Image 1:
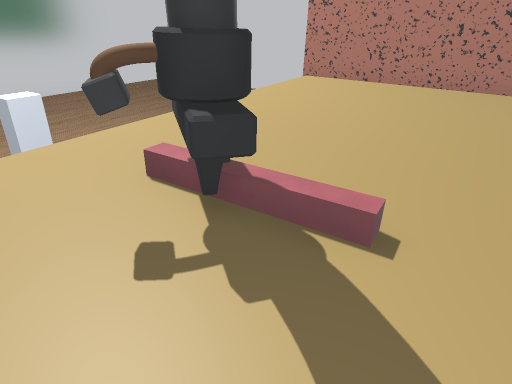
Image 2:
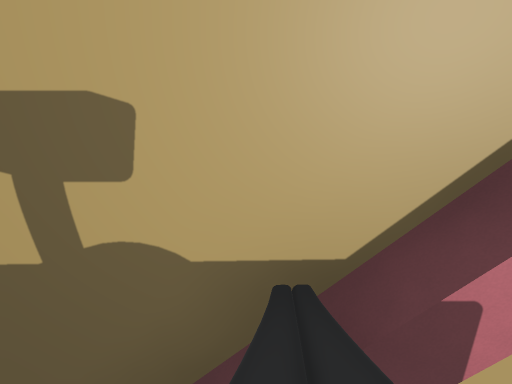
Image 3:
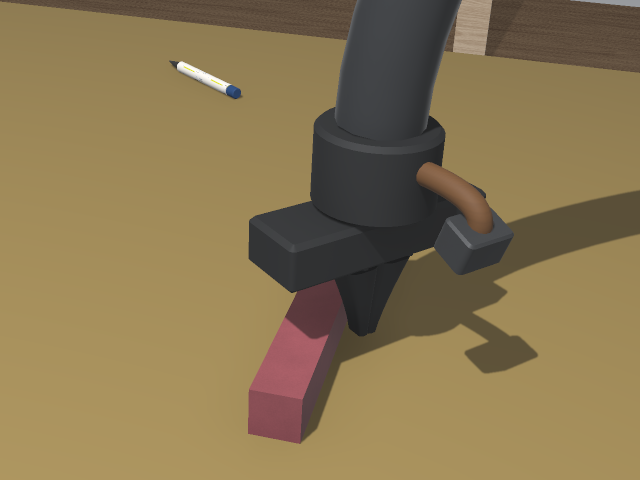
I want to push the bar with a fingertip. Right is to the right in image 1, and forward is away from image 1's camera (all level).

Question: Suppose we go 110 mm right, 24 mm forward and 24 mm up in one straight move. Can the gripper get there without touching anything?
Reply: No
